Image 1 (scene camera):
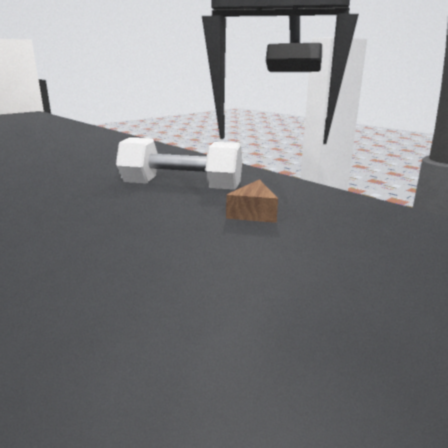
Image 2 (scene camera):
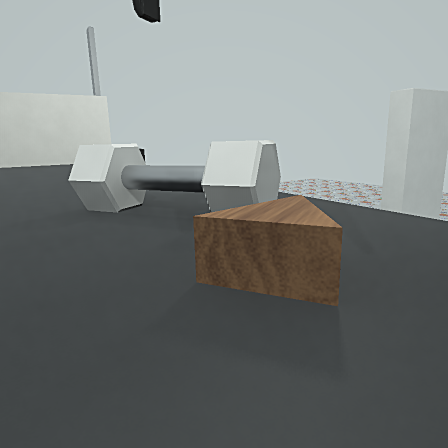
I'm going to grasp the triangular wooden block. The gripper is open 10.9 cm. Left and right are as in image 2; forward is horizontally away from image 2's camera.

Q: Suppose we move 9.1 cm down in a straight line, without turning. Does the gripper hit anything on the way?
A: No
